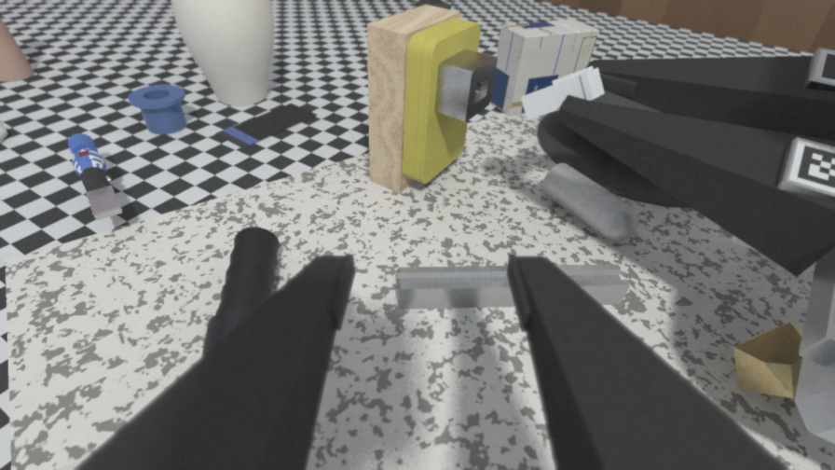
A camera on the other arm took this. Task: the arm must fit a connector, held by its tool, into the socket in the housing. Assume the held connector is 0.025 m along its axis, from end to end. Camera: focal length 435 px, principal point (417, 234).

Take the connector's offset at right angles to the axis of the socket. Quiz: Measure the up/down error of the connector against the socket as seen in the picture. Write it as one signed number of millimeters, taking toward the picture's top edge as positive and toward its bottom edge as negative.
-1 mm
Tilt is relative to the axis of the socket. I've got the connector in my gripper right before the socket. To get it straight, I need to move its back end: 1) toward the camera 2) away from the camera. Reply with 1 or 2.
2
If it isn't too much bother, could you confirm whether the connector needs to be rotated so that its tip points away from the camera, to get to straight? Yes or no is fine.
No
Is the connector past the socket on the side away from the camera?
No
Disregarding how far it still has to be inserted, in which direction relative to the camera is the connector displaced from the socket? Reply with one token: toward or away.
toward
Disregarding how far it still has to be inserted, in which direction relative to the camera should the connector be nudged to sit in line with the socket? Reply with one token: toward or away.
away
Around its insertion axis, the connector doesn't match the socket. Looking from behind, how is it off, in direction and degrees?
Clockwise by 9°
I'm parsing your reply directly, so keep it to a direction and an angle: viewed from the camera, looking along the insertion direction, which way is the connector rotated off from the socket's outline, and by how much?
clockwise 9°
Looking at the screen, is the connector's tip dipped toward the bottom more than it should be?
Yes
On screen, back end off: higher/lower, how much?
Higher, 32°
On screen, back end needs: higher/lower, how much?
Lower, 32°
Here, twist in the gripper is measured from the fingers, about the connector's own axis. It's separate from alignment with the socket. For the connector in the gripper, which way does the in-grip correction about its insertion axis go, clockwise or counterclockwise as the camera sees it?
counterclockwise
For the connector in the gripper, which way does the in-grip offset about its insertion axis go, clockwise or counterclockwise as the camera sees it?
clockwise
